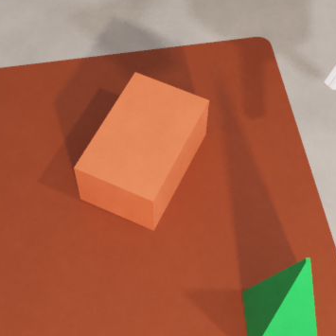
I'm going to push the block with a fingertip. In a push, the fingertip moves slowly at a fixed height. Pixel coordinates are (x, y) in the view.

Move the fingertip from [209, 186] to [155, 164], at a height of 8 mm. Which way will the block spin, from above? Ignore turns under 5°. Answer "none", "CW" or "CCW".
none
